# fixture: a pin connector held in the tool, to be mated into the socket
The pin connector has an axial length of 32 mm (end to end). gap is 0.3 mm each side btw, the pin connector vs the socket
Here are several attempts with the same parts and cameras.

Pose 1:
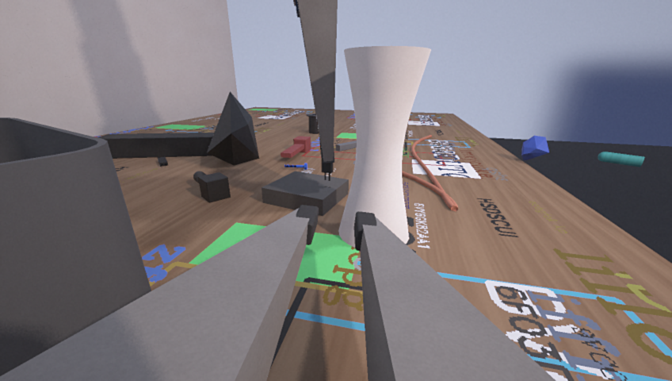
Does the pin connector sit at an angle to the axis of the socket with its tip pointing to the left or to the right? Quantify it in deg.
0°

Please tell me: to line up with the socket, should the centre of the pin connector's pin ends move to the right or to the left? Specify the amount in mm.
0 mm

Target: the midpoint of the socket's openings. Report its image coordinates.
(327, 186)

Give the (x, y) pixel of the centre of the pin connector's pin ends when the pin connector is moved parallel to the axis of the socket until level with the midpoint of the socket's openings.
(327, 186)

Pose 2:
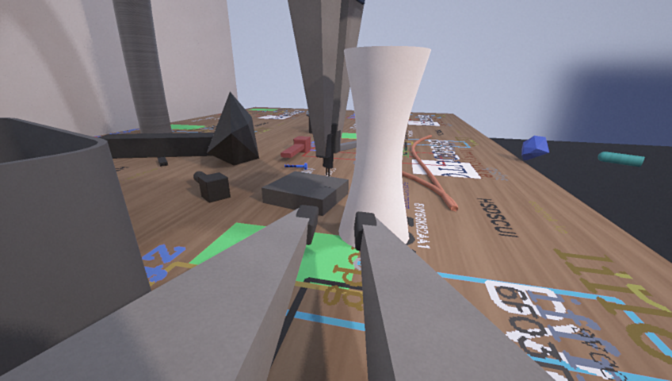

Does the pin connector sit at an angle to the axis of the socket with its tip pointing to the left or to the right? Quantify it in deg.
Left, 1°

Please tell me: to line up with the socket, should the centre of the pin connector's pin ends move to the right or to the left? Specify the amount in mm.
0 mm

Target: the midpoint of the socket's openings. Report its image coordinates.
(327, 186)

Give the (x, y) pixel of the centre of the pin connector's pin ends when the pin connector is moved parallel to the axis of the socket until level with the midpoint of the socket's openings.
(327, 186)

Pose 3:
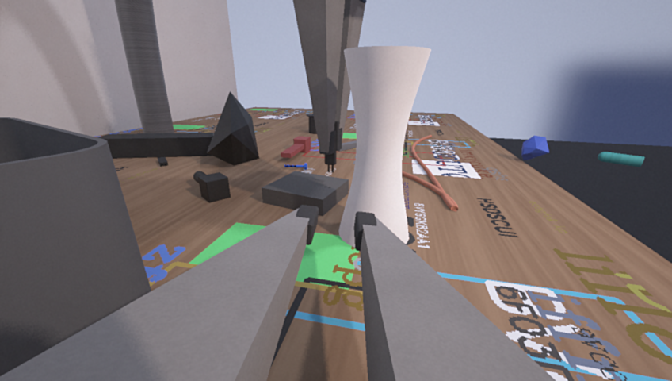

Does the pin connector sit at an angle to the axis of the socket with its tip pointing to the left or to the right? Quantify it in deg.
Right, 1°

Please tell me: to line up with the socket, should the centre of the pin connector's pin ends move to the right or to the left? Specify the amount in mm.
Left, 2 mm

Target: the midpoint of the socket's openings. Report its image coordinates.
(327, 186)

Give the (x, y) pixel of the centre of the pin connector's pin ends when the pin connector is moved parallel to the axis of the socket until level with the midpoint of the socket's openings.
(330, 184)

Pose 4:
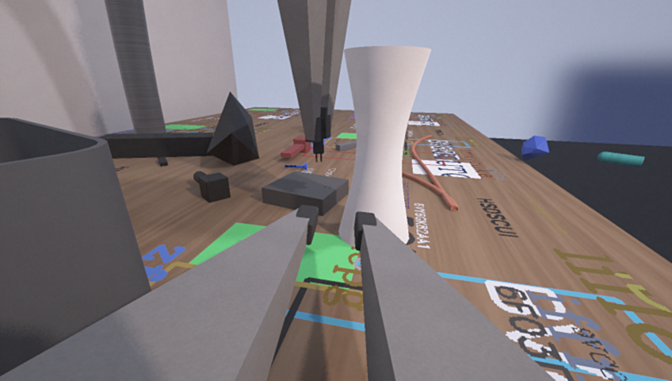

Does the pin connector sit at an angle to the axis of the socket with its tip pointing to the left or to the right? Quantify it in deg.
Right, 2°

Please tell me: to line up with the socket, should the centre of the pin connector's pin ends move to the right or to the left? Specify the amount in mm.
Right, 6 mm

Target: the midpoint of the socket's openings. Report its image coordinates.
(327, 186)

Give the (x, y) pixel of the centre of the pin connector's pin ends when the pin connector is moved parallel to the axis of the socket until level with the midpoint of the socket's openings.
(319, 188)

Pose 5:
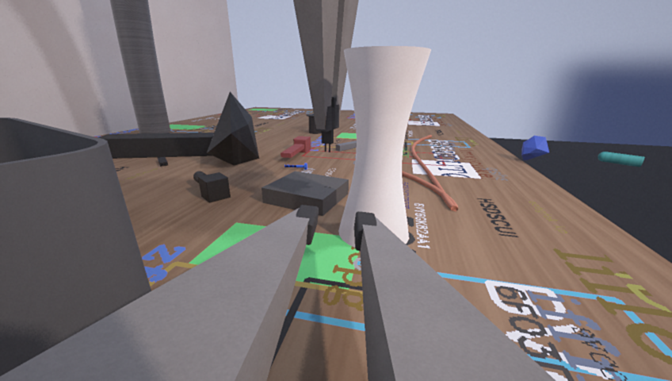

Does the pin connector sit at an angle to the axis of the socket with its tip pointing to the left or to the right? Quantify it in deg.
0°

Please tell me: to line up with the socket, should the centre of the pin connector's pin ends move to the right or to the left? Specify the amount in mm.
0 mm

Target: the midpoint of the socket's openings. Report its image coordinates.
(327, 186)

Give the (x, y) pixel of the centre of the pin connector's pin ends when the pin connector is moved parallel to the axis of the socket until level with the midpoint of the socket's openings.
(327, 186)

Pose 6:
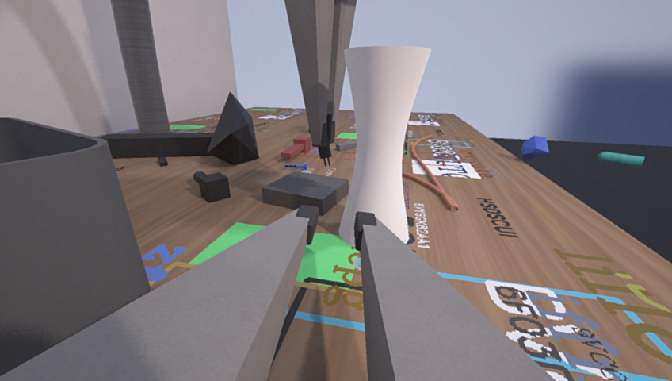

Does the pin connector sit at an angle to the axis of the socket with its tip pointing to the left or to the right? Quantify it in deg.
Right, 12°

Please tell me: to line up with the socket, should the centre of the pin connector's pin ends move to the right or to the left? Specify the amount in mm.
0 mm

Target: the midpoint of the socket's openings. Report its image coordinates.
(327, 186)

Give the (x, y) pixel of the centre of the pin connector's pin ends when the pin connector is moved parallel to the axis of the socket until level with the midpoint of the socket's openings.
(327, 186)

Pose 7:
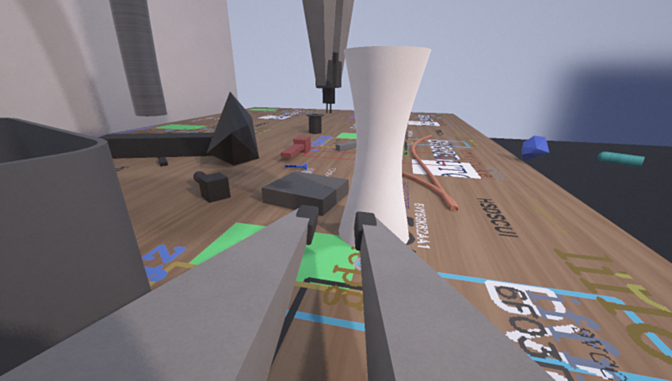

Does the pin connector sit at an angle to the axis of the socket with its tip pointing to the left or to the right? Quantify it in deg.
0°

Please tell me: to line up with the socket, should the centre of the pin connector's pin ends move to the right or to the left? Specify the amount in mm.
Left, 1 mm

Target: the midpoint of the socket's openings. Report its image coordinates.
(327, 186)

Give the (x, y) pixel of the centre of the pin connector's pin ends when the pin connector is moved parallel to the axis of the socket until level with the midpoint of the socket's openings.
(328, 187)

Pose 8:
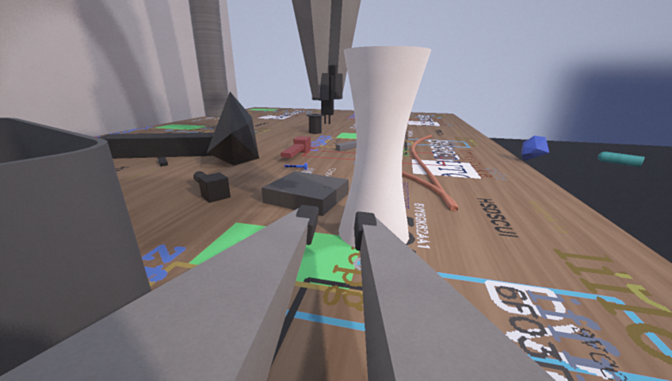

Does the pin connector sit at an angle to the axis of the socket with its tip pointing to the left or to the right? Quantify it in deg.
0°

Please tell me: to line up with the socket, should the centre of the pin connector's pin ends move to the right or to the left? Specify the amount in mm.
0 mm

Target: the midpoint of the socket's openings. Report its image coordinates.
(327, 186)

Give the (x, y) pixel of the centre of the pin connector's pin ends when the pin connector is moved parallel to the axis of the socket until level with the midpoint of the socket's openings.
(327, 187)
